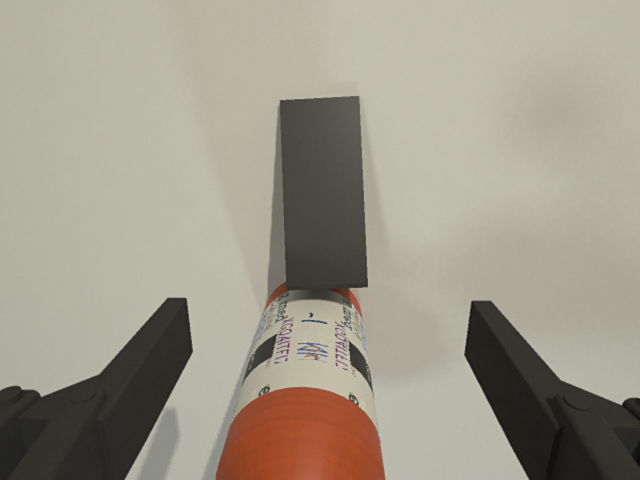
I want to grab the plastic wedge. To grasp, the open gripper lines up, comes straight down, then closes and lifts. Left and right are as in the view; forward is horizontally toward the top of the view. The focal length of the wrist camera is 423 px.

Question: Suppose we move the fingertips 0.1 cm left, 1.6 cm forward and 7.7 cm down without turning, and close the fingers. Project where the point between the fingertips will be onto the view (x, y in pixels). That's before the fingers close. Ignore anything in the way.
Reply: (326, 211)

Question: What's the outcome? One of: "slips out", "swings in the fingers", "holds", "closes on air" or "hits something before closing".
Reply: holds
